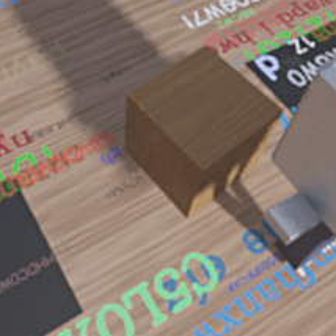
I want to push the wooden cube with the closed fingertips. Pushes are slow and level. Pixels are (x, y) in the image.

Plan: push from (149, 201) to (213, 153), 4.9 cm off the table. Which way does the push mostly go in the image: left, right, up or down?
right

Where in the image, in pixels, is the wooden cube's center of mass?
(196, 131)

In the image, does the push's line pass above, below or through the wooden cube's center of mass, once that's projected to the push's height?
Below it

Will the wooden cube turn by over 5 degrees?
Yes.
